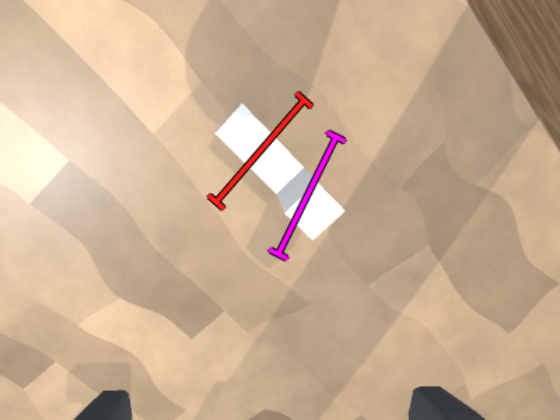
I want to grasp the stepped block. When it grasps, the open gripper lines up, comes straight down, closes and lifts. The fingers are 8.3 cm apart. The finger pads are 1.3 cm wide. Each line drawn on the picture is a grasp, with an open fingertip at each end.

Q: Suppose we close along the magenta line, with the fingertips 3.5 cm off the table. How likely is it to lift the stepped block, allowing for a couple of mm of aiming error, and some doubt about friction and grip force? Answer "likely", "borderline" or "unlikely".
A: likely
